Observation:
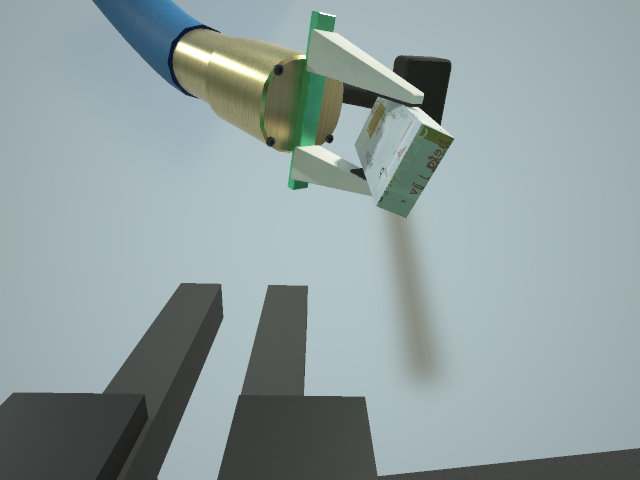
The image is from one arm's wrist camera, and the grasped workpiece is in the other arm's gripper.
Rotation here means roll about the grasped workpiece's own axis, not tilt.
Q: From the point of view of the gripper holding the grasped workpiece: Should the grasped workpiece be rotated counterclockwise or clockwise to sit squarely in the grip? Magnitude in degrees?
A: 14° clockwise
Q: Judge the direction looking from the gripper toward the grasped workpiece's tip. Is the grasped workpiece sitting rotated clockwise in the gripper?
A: No
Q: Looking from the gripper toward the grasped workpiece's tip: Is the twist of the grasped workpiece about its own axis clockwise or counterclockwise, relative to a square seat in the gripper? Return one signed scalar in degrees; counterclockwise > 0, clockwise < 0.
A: 14
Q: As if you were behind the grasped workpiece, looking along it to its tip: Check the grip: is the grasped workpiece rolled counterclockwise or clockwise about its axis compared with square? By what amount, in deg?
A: 14° counterclockwise
